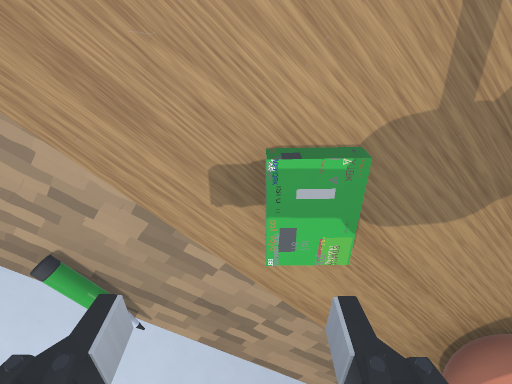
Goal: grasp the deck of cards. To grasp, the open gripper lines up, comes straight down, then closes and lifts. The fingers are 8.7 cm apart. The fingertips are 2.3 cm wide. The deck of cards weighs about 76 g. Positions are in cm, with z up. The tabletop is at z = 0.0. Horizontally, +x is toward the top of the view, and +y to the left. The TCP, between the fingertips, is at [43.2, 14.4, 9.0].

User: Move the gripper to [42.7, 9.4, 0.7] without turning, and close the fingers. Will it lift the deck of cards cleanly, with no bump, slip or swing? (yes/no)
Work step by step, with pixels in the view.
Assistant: Open fingertips: [248, 210] and [370, 212]
Their height above the table: 0.7 cm
Way in: clear.
The fingers overlap it by 1.1 cm from their tips.
Width at the pads: 6.2 cm
Once gripped, the pads press on it head-on.
Weight: about 76 g
Center of mass: [310, 211], 0.2 cm horizontally from the middle of where it's gripped
The pads can hold that.
Answer: yes
